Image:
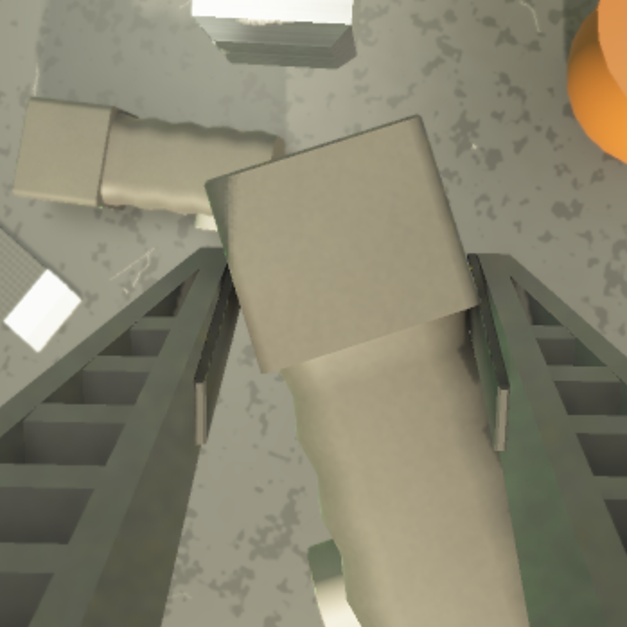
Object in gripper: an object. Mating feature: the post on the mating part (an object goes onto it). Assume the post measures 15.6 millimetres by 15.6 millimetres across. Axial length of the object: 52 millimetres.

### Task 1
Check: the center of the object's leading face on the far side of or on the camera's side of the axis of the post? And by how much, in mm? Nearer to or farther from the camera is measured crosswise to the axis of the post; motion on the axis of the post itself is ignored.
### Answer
camera's side, 4.7 mm
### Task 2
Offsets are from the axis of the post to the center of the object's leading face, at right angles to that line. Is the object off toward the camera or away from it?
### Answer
toward
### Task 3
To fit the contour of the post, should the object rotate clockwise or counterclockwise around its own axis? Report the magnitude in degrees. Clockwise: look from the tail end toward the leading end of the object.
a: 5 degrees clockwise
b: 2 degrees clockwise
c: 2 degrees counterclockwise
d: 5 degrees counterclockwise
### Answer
c
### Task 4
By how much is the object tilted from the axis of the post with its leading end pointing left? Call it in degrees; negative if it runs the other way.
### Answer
22
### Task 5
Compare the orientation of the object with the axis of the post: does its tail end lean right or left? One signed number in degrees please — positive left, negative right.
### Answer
-22
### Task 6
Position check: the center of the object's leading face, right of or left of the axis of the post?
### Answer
right
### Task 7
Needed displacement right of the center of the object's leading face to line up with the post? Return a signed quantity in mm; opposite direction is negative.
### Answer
-4.4
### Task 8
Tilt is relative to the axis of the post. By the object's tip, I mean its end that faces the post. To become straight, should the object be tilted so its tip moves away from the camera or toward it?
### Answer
It should be tilted so its tip moves away from the camera.
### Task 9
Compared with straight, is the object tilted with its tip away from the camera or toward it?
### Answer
It's tilted with its tip toward the camera.
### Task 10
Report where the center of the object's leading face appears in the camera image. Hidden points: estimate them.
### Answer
[314, 148]
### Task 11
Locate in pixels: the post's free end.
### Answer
[278, 55]
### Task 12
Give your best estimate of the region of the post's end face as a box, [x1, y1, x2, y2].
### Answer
[213, 40, 336, 69]
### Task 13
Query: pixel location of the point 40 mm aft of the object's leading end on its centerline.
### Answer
[438, 546]
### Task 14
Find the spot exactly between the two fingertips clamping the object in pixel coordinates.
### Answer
[354, 276]
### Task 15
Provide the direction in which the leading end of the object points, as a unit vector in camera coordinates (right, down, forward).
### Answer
[-0.30, -0.95, 0.07]
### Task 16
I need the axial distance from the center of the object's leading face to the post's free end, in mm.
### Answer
9.9 mm
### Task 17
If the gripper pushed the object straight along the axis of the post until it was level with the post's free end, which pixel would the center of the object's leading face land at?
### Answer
[321, 50]
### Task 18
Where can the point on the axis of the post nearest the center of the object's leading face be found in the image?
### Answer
[270, 150]
